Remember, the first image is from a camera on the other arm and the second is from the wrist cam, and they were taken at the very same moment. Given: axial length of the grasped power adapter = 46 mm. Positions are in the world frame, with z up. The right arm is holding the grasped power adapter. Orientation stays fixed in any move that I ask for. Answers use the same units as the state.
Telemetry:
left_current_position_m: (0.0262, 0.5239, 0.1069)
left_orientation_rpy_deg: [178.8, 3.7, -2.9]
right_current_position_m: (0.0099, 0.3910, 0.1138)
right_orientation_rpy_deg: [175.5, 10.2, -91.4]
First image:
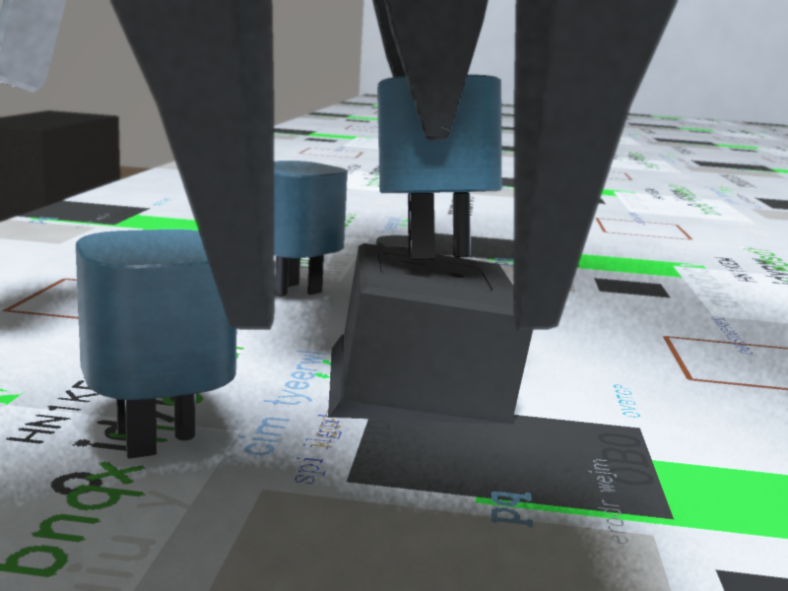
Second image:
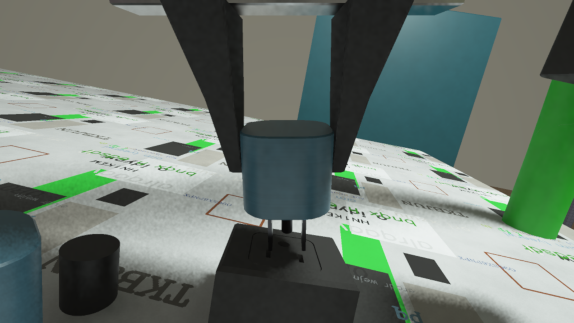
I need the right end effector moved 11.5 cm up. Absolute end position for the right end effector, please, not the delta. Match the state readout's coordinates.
(0.0099, 0.3910, 0.2288)
